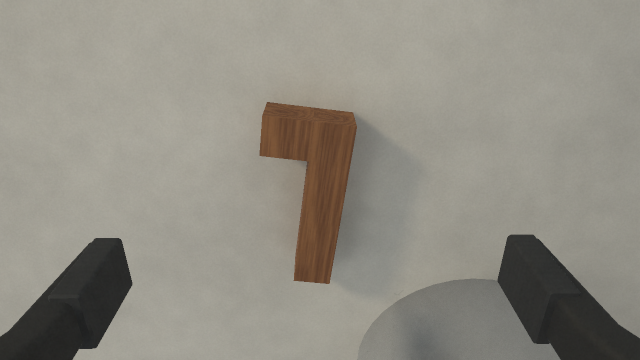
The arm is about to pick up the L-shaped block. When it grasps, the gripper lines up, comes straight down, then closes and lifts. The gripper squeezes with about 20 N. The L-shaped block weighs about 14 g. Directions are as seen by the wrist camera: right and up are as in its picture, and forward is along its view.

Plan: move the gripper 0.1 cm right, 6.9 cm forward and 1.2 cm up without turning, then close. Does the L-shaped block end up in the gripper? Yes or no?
Yes

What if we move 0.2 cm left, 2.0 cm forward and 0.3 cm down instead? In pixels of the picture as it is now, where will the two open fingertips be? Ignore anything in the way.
[150, 257] and [463, 254]

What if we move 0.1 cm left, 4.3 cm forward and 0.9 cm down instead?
[181, 265] and [445, 262]
